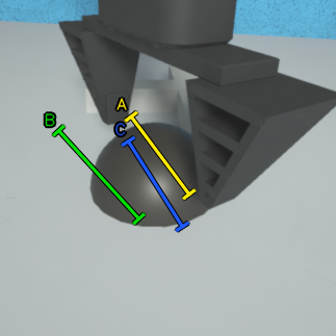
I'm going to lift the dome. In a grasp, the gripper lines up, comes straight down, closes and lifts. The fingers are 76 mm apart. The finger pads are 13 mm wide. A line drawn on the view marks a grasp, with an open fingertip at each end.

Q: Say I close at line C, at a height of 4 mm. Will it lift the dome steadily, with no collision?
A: Yes
